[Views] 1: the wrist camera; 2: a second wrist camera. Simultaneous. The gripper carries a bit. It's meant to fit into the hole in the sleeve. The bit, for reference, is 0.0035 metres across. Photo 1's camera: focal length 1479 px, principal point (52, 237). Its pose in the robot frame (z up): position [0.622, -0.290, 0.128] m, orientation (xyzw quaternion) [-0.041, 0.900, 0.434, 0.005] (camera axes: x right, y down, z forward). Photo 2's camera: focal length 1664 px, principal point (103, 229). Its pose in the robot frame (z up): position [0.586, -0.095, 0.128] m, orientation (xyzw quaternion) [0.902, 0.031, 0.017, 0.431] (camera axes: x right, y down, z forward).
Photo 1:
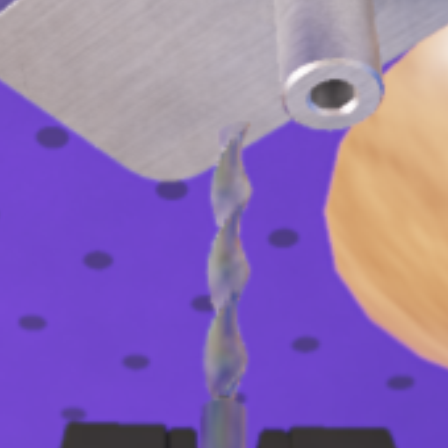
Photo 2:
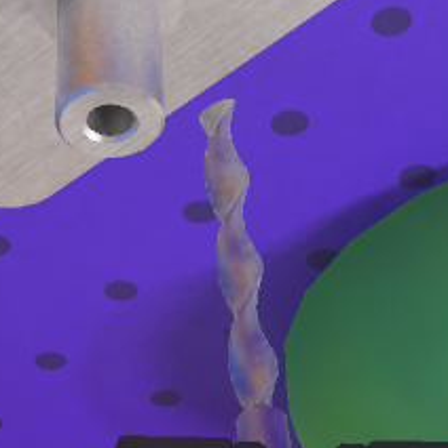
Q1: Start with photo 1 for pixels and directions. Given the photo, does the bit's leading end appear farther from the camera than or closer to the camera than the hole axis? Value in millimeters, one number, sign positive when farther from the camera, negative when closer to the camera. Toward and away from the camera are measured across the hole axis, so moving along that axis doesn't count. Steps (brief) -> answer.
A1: Photo 1: leading end at (233, 129), hole at (333, 98)
Photo 2: leading end at (217, 110), hole at (110, 124)
Let g be the gap along the axis, d the offset away from photo 1's camera, and s the offset to the right in photo 1
s ≈ -9.0 mm
In photo 1 it looks 1.8 mm out along the axis: 0.72 g + 0.69 d + 0.03 s = 1.8
In photo 2 it looks -1.1 mm out along the axis: 0.74 g - 0.67 d + 0.11 s = -1.1
Solving: g = 1.3 mm, d = 1.6 mm
=> +1.6

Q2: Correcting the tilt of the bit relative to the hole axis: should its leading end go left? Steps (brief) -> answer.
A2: Leading end at (233, 129)
30 mm back along its center line: (223, 413)
If it were straight, that would be at (245, 413)
The difference has a component of 21.3 px left
At about 12.91 px/mm, that's 21.3 / 12.91 = 1.6 mm
Its rear end leans asin(1.6 / 30) = 3° that way, so its leading end points right
=> Yes

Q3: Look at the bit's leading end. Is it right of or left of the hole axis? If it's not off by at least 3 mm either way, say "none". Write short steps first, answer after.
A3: Leading end at (233, 129), hole at (333, 98)
Gap along the axis ≈ 1.3 mm
Pushed straight in, it lands at (232, 118)
Its miss has a component of 101.3 px left
Scale that way ≈ 11.24 px/mm
Offset = 101.3 / 11.24 = 9.0 mm
=> Left
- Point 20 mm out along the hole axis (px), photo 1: (351, 276)
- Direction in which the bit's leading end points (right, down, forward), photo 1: [0.10, -0.78, 0.62]
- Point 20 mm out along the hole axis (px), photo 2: (112, 320)
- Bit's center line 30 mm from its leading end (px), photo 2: (261, 423)
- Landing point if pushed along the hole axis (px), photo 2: (216, 97)

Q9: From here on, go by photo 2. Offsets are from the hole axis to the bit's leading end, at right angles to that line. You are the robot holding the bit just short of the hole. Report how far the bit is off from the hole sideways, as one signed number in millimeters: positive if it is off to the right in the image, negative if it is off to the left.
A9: +8.8 mm

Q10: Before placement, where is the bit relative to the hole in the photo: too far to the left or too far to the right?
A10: It's too far to the right.
